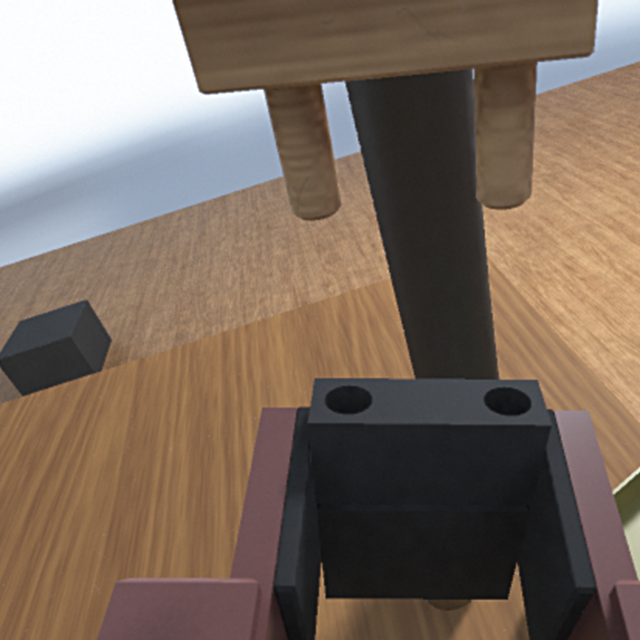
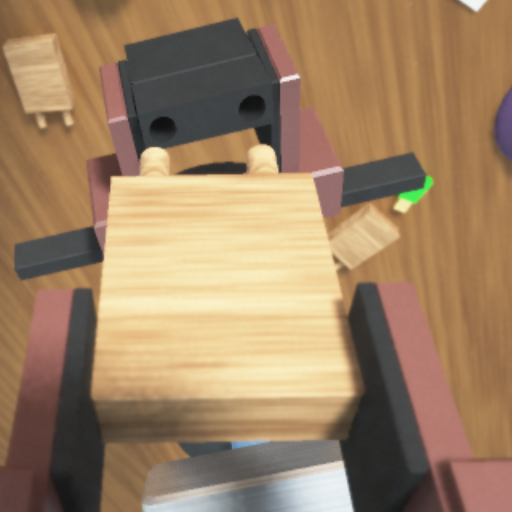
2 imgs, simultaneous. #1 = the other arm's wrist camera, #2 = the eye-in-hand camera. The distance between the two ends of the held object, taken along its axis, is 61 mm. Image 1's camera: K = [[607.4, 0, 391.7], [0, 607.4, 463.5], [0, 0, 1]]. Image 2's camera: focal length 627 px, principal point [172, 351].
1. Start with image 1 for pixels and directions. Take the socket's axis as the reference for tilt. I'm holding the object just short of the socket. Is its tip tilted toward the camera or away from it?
Away from the camera.
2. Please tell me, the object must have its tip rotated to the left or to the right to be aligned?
To the left.
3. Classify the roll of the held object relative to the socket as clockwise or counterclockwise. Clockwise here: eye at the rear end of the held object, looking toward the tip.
clockwise
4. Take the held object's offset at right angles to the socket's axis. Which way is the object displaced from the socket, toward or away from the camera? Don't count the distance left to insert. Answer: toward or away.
away
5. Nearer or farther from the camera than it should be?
farther
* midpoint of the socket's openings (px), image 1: [428, 400]
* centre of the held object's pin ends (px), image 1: [408, 206]
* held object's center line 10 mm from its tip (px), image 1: [398, 104]
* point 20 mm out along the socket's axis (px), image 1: [438, 250]
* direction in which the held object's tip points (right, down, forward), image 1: [0.12, 0.71, 0.70]
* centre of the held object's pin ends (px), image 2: [207, 157]
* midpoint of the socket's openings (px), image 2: [207, 119]
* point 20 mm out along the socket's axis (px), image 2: [223, 166]
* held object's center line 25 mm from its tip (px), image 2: [213, 241]
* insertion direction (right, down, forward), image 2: [-0.13, -0.74, 0.66]
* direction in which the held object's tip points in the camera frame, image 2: [-0.01, -0.77, 0.63]
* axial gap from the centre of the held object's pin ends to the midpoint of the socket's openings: 22.8 mm
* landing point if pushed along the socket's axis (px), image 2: [190, 102]
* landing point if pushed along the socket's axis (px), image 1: [402, 378]
